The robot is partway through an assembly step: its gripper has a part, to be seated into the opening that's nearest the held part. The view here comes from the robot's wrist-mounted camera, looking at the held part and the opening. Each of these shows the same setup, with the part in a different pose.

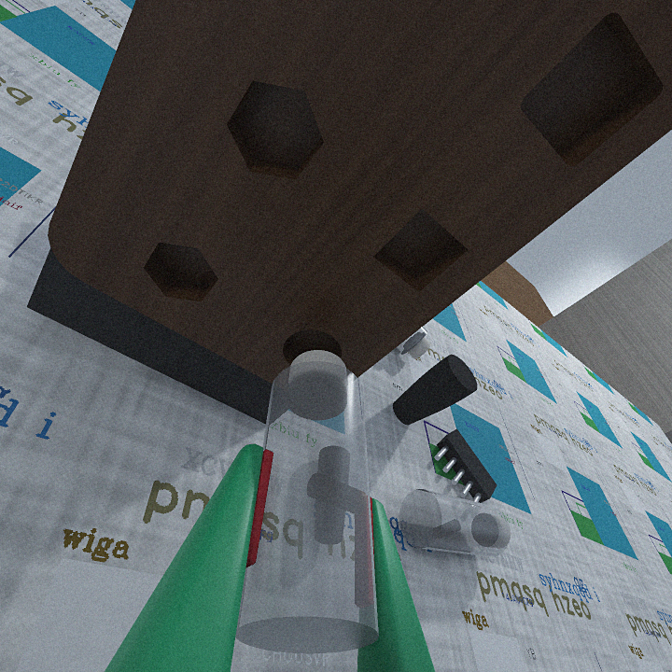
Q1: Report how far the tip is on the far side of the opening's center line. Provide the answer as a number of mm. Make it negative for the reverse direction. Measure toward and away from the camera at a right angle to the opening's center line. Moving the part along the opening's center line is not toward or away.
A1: -3.5
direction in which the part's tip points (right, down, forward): [0.00, -0.67, 0.74]

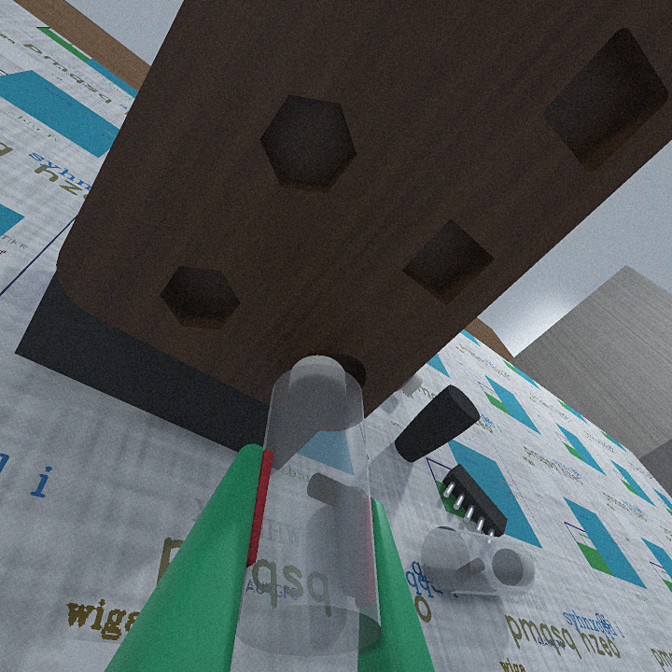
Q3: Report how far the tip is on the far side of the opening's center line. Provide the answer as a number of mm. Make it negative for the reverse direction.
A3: -2.6
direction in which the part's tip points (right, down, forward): [-0.01, -0.61, 0.79]

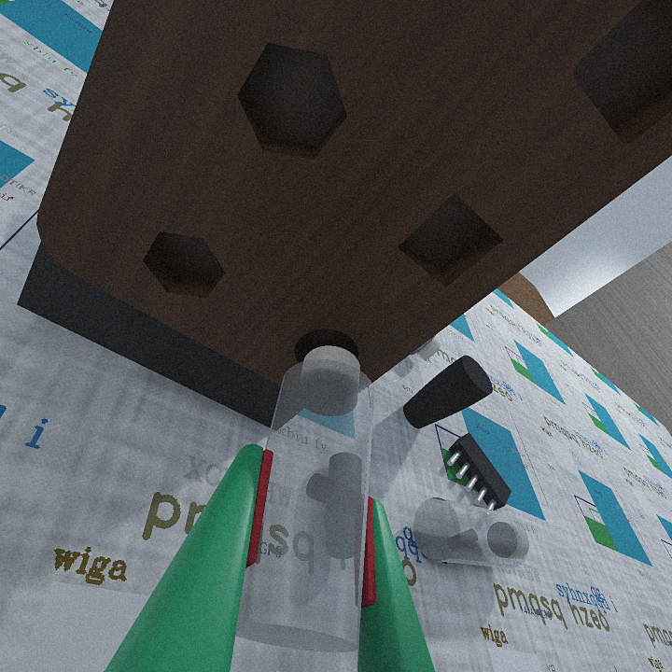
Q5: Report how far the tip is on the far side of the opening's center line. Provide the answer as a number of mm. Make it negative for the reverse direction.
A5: 1.1
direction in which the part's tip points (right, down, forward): [0.11, -0.72, 0.69]

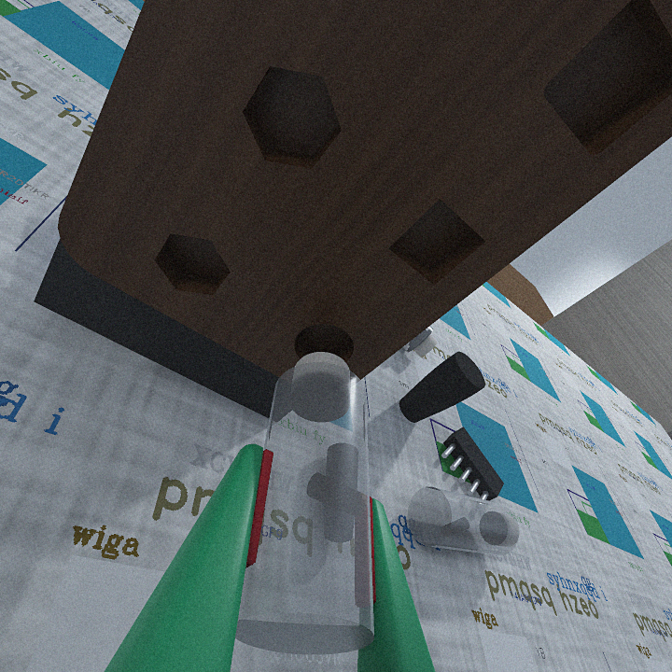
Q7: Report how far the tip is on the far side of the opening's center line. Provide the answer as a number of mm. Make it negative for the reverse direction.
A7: 0.0
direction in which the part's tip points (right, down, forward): [0.03, -0.65, 0.76]
